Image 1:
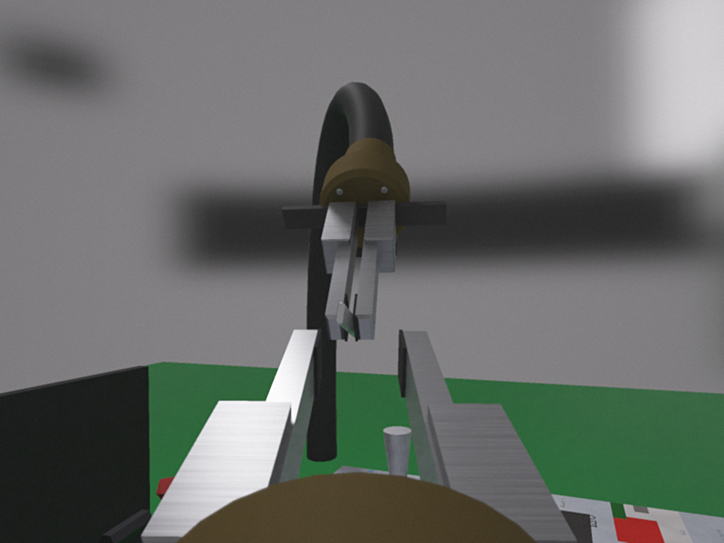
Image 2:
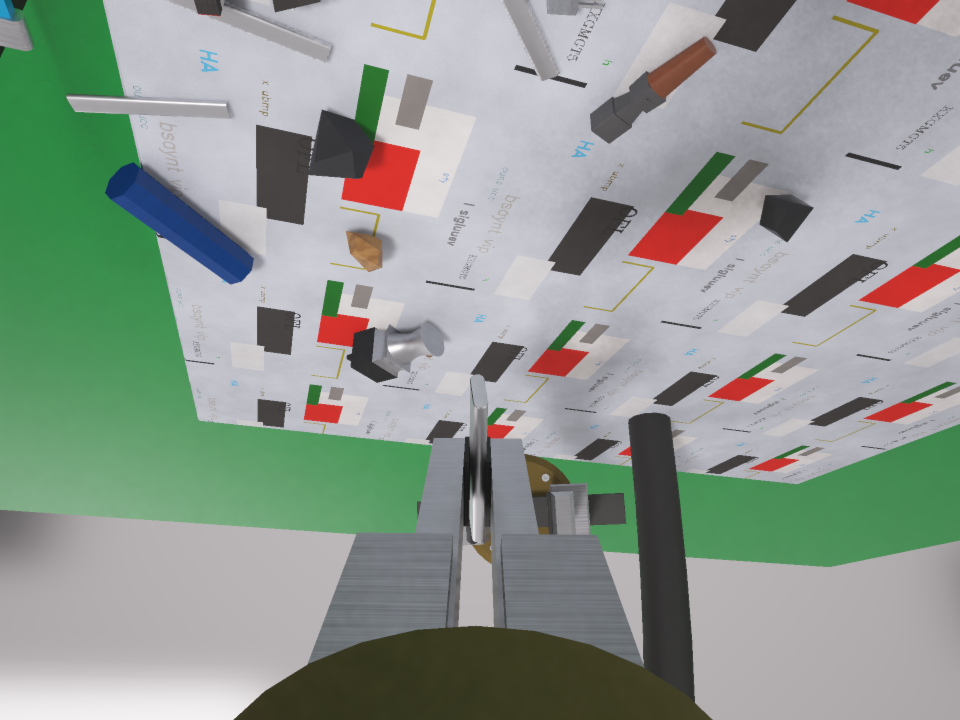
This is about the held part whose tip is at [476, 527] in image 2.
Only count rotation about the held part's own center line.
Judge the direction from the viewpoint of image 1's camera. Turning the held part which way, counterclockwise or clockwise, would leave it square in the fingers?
Counterclockwise
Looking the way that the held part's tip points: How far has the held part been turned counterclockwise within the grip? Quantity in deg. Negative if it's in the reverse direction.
7.4
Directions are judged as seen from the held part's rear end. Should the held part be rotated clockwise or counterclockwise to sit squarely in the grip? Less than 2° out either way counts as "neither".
Clockwise
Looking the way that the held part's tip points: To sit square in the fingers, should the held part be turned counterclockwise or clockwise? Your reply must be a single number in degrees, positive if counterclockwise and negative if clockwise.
-7.4
